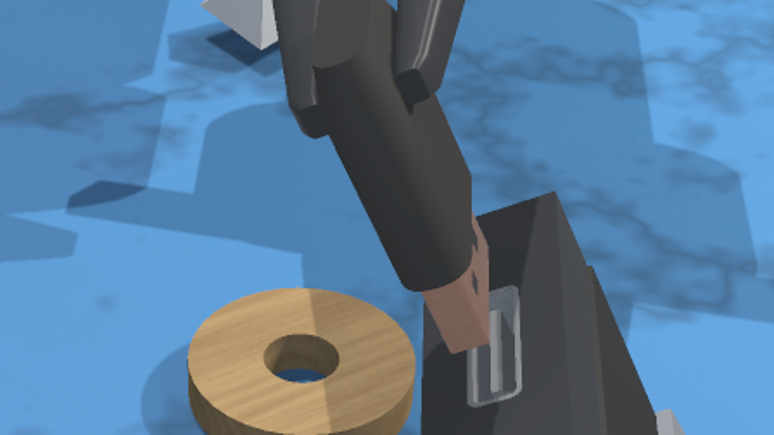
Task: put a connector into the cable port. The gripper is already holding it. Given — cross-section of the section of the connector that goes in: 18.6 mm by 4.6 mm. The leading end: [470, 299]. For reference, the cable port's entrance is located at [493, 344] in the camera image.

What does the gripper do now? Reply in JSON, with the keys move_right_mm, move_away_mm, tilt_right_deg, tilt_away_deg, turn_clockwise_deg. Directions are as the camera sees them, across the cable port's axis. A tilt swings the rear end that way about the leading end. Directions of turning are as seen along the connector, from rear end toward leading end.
{"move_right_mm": 0.1, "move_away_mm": 0.0, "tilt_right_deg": -1, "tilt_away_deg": 0, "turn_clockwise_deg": 0}

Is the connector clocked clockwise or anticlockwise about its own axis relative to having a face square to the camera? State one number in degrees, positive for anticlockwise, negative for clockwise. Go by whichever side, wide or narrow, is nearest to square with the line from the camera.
-15
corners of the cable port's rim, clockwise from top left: [472, 300], [512, 288], [516, 392], [473, 404]
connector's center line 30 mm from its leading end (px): [372, 88]
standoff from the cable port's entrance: 7 mm
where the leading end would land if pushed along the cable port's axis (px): [492, 345]
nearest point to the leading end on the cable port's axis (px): [471, 298]
